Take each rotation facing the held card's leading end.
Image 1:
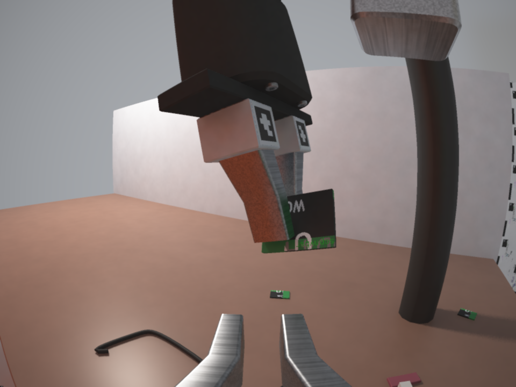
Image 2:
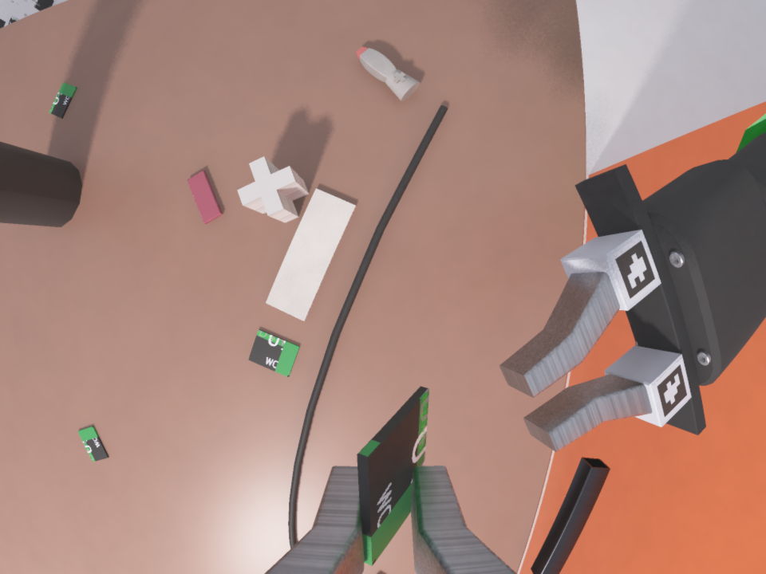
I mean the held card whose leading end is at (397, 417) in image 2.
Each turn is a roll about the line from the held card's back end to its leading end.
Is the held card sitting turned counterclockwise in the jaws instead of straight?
No

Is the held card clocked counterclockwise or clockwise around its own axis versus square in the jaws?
Clockwise
